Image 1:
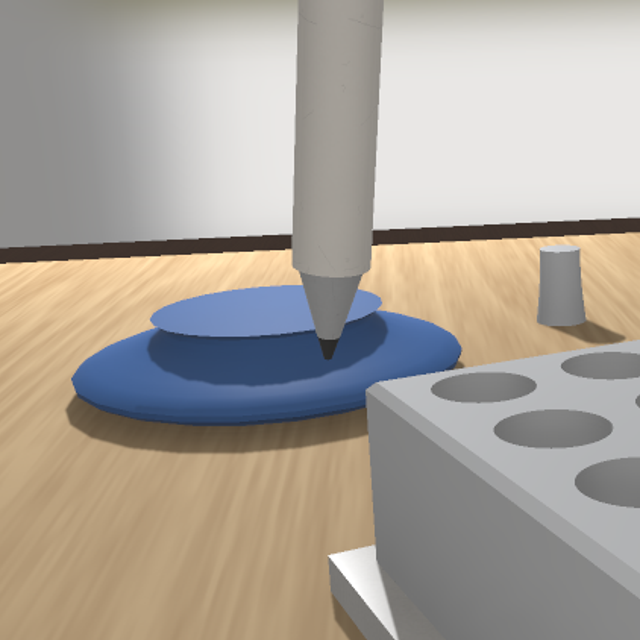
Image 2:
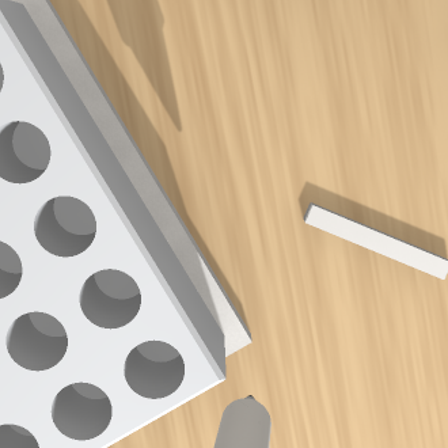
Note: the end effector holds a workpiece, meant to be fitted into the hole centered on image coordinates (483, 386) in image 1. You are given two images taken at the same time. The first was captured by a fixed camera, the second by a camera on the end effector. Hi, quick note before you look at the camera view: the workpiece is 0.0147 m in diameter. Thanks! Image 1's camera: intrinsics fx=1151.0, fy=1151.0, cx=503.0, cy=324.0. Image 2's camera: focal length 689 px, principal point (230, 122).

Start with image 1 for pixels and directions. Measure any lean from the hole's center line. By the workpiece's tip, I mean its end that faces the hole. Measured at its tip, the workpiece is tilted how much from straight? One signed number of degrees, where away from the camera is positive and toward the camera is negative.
+6°
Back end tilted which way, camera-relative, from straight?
Toward the camera.
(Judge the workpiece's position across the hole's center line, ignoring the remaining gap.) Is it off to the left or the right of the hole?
left
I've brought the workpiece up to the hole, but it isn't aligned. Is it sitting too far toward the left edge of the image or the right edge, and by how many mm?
The left edge, 28.9 mm
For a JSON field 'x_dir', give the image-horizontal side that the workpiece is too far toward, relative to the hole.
left
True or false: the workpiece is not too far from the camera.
False
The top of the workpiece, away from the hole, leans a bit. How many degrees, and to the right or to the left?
6° to the right
